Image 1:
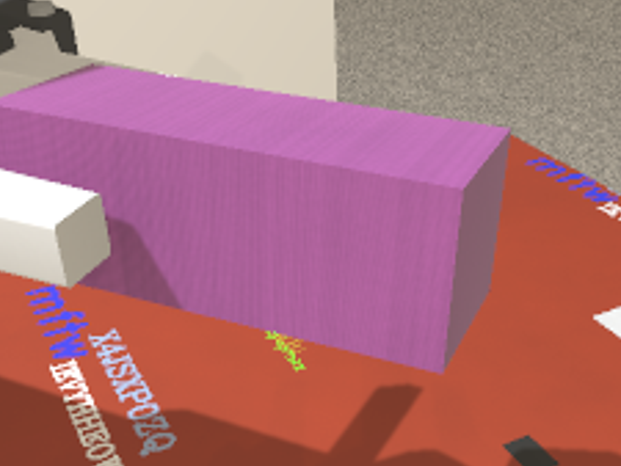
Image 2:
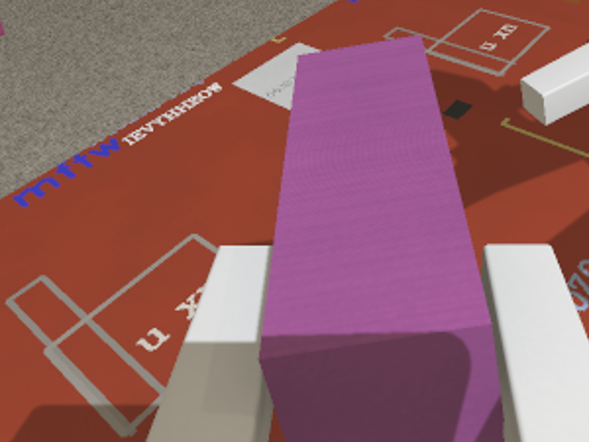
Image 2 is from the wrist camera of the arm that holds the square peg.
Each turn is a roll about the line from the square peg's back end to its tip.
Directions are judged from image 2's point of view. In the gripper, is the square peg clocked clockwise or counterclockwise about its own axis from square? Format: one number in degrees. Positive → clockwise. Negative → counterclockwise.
-9
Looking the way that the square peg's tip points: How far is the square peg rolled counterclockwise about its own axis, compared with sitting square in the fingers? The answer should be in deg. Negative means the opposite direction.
9
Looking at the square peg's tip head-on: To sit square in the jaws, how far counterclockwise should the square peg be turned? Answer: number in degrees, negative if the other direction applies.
9
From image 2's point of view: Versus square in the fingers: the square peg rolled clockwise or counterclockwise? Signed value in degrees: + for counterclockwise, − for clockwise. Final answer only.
9
